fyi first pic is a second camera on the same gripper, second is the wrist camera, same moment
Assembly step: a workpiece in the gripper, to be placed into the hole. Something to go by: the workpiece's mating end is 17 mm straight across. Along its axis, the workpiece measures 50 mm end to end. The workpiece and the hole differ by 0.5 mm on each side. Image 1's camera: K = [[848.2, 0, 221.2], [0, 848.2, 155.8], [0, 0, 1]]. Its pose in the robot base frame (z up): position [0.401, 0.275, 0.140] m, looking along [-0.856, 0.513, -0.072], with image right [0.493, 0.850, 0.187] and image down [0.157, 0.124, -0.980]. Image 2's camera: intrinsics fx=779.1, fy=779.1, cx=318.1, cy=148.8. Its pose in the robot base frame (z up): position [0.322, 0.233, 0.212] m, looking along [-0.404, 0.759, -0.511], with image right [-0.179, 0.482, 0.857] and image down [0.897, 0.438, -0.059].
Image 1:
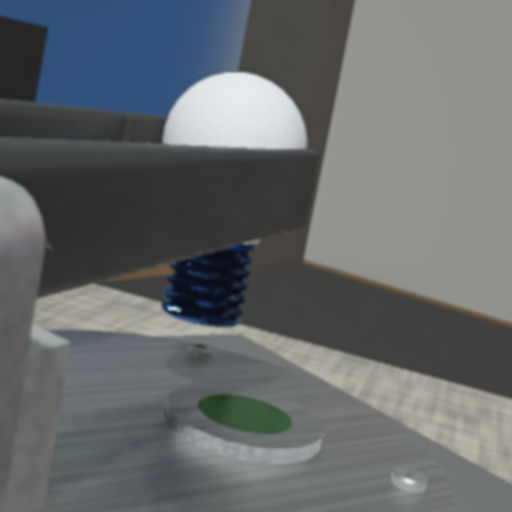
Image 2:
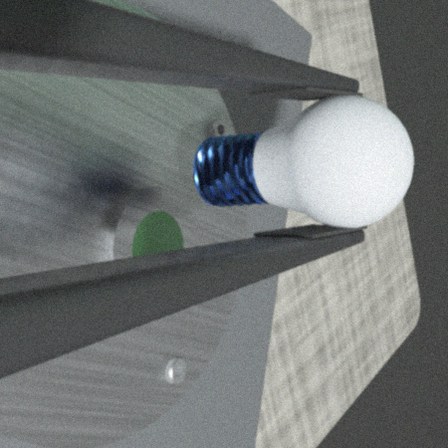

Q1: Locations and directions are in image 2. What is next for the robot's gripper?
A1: Swing the workpiece's back end 2.9 degrees closer to the camera, pivoting on its leading end. Move the workpiece 17.8 mm down in the image and 5.1 mm closer to the camera. Then push it straight in.
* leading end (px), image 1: (200, 316)
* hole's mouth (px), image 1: (245, 413)
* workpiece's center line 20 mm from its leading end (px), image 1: (219, 220)
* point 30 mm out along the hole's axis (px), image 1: (275, 256)
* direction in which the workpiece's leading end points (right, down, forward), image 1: [-0.20, 0.98, 0.02]
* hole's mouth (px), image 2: (159, 248)
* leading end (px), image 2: (212, 172)
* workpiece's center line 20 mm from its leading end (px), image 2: (285, 166)
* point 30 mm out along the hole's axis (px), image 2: (262, 249)
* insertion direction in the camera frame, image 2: [-0.86, 0.06, 0.51]
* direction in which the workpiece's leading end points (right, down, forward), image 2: [-0.88, 0.08, 0.47]
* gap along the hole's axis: 12.4 mm
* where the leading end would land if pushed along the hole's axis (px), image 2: (172, 174)
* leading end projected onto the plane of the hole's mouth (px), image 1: (189, 375)
